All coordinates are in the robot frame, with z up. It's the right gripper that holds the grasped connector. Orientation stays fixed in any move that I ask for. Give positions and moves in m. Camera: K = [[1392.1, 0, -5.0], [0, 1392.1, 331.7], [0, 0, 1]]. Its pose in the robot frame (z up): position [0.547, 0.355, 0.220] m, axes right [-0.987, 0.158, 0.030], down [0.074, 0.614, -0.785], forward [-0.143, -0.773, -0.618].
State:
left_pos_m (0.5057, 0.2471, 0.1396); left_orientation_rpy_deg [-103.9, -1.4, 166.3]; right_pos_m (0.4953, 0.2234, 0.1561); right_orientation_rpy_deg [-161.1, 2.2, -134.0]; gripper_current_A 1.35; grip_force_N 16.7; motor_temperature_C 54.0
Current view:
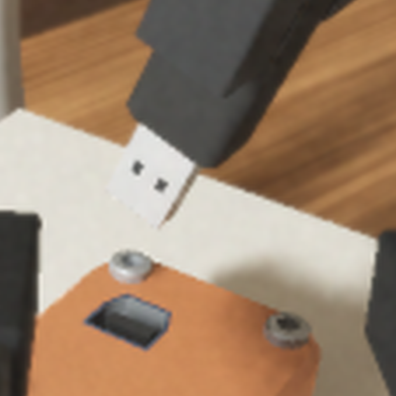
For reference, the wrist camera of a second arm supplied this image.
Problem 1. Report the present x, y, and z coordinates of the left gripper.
(0.5057, 0.2471, 0.1396)
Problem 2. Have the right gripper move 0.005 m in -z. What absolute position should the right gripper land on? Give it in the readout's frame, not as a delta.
(0.4953, 0.2234, 0.1511)
